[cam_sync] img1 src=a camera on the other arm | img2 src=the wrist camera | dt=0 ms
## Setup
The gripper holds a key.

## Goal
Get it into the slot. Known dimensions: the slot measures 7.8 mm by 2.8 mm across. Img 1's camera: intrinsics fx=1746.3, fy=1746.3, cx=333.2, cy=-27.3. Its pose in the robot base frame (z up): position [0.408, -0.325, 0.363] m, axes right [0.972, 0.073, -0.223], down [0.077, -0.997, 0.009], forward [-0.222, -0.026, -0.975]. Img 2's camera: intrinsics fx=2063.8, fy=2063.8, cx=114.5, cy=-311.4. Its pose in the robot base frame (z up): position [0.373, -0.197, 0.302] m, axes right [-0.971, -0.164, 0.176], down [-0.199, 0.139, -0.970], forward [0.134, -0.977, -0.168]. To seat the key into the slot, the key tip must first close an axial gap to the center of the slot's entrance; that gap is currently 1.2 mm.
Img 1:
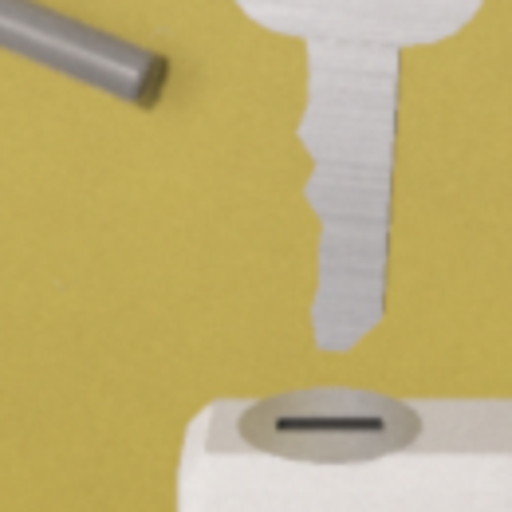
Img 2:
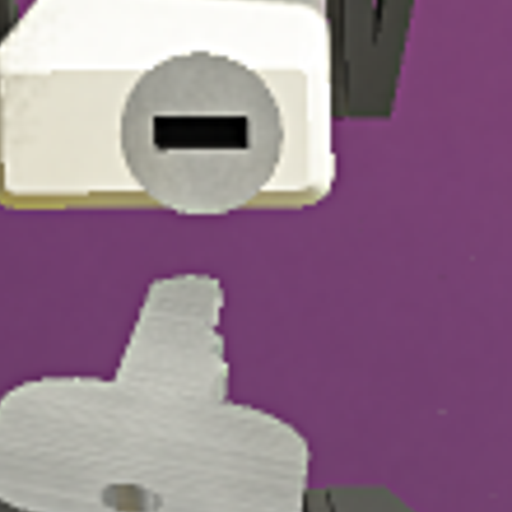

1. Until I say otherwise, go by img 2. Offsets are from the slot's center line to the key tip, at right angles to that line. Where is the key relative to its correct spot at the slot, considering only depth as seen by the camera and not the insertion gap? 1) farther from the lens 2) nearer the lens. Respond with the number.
1
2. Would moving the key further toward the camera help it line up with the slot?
Yes
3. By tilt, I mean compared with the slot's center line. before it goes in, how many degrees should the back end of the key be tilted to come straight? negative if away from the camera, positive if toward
+3°
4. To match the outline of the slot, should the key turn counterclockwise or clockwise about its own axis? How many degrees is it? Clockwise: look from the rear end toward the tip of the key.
counterclockwise, 9°
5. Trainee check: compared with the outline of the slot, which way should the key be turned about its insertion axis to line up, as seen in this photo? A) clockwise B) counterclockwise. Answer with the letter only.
B
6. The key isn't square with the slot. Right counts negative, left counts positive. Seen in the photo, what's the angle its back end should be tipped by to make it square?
-3°
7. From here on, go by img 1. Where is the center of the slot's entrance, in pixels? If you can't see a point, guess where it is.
(329, 424)
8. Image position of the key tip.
(334, 345)
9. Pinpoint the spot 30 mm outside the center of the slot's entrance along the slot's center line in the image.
(329, 22)
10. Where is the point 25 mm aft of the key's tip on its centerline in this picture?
(353, 38)
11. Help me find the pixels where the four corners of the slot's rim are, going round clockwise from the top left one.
(277, 416), (382, 416), (383, 432), (275, 432)
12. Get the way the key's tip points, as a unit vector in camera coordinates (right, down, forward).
[-0.06, 0.99, 0.10]
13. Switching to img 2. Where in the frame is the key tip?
(201, 292)
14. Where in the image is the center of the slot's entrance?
(201, 133)
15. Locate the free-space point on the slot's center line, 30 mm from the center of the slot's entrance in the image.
(177, 231)
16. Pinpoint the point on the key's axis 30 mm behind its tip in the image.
(152, 444)
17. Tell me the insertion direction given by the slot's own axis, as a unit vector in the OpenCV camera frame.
[0.10, -0.01, 1.00]
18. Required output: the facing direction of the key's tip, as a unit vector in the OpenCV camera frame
[0.15, -0.06, 0.99]
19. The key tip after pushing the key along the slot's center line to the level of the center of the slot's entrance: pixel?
(202, 287)
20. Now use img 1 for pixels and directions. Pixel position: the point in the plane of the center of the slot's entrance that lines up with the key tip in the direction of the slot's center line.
(334, 359)
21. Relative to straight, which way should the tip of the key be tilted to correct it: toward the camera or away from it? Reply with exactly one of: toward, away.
away
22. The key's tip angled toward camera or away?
toward
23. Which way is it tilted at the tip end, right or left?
left
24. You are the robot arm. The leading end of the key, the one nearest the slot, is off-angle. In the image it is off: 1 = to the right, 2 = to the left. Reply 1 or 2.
2
